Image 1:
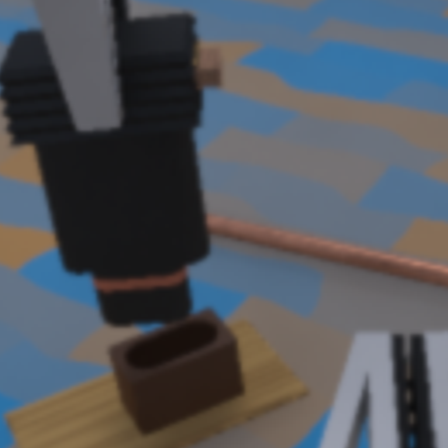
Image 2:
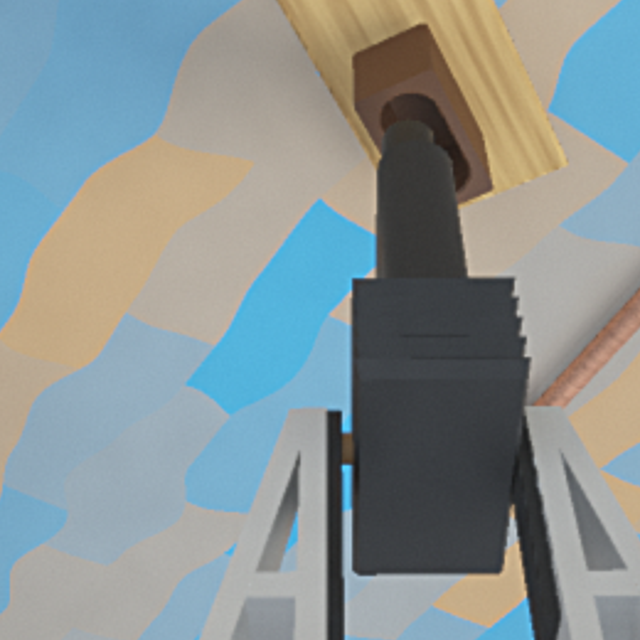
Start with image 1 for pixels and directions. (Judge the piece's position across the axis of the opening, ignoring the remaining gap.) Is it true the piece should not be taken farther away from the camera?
No

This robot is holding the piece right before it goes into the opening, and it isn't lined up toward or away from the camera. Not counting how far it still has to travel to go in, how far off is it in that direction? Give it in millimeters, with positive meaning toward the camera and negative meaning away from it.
+3.2 mm

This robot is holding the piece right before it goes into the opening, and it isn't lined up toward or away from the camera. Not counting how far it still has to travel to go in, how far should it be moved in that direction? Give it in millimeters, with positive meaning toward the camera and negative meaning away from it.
-3.2 mm

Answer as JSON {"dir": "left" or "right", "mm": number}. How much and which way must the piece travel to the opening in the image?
{"dir": "right", "mm": 3.9}

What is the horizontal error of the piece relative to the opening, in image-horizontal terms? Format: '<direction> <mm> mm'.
left 3.9 mm

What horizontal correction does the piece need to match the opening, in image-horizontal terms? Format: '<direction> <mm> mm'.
right 3.9 mm

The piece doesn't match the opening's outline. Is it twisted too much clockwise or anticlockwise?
clockwise
